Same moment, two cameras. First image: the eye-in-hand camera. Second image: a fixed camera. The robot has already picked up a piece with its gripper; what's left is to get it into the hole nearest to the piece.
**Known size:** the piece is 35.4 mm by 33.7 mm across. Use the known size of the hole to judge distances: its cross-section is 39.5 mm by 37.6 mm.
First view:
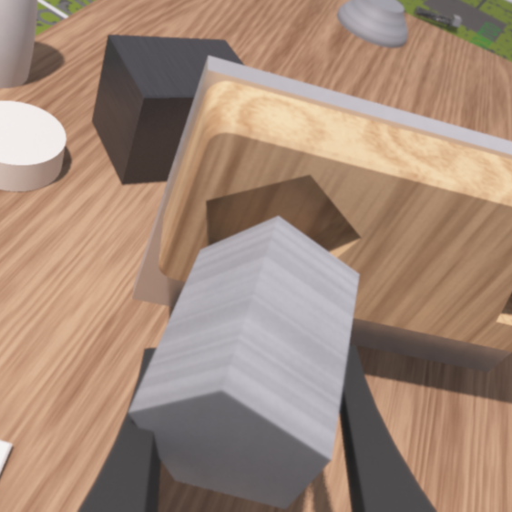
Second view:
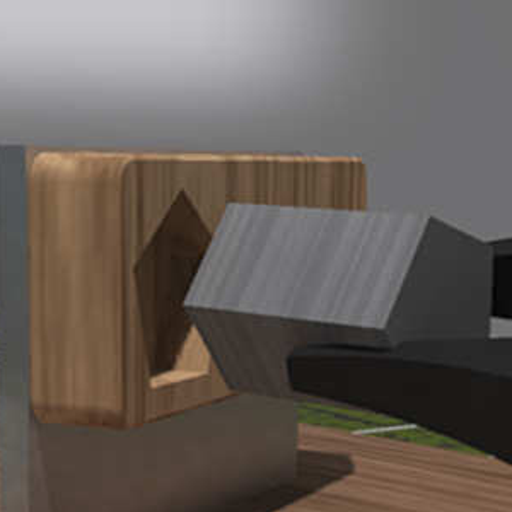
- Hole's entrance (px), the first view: (275, 238)
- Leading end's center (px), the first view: (276, 280)
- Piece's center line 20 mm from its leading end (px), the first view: (256, 347)
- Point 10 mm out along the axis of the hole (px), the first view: (278, 268)
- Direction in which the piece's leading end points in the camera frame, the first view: [0.29, -0.65, 0.70]
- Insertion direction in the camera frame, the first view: [0.04, -0.72, 0.70]
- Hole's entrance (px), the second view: (181, 295)
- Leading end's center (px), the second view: (248, 294)
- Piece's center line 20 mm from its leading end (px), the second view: (332, 304)
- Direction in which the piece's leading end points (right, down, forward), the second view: [-0.77, -0.13, 0.63]
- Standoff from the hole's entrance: 14.9 mm
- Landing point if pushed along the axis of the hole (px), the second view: (178, 290)
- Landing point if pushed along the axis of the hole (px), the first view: (273, 234)

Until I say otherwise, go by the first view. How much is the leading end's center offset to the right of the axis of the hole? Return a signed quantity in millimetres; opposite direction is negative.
-0.6

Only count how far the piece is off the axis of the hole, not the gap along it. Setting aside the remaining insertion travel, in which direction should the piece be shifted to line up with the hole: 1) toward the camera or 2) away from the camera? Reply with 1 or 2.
2

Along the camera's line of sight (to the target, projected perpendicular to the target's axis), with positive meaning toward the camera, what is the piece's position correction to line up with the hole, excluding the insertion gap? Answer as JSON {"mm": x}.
{"mm": -1.3}

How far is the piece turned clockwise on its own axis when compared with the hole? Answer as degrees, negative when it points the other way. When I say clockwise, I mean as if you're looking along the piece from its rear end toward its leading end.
-20.5

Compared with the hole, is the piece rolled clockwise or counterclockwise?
Counterclockwise

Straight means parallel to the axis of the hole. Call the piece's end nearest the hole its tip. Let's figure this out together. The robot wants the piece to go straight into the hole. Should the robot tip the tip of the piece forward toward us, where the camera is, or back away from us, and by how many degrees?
Forward toward us, 5.4 degrees.

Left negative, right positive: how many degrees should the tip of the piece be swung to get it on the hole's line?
-14.3°

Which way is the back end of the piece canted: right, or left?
It's canted left.
